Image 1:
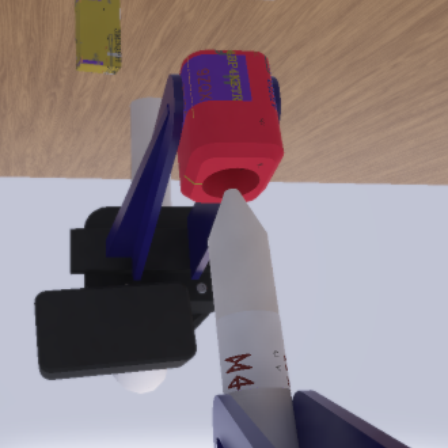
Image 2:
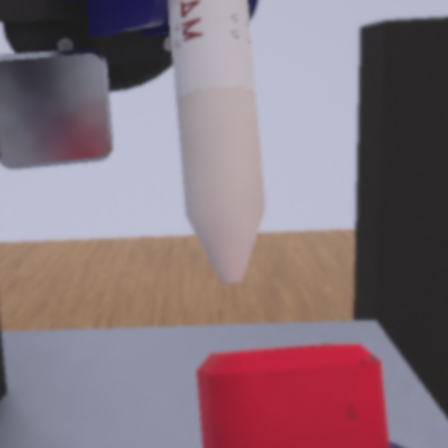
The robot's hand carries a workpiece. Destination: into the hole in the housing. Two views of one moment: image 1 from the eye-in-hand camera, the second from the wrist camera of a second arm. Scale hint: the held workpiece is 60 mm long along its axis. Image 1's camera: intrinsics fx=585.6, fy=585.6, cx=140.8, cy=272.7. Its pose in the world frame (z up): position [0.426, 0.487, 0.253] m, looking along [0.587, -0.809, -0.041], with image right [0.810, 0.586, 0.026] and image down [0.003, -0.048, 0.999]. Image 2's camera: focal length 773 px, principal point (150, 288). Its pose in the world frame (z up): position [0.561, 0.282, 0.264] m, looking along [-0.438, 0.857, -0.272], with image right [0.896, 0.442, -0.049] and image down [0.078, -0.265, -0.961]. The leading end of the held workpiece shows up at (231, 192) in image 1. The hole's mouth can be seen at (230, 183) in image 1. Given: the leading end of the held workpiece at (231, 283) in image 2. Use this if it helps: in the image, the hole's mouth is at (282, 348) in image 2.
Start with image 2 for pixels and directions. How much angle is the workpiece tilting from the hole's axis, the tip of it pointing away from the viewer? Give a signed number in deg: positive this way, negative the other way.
0
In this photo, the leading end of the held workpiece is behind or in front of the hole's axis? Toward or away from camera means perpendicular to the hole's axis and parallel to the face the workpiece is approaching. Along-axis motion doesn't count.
behind
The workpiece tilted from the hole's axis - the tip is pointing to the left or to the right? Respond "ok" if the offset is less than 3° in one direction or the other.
ok
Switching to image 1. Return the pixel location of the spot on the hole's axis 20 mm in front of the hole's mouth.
(239, 255)
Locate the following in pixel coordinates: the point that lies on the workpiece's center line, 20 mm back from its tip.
(241, 275)
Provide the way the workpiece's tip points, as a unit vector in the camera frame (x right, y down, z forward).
[-0.05, -0.92, 0.38]
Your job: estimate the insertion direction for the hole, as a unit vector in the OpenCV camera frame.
[-0.05, -0.92, 0.38]
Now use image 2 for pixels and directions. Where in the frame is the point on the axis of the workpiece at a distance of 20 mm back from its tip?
(221, 160)
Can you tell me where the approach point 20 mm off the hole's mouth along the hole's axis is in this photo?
(270, 208)
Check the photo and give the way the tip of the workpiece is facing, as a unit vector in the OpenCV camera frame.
[0.08, 0.99, -0.07]
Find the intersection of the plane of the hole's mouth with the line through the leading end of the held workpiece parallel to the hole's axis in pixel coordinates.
(237, 350)
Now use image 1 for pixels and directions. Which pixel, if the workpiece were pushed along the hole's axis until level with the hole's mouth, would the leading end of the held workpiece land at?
(226, 151)
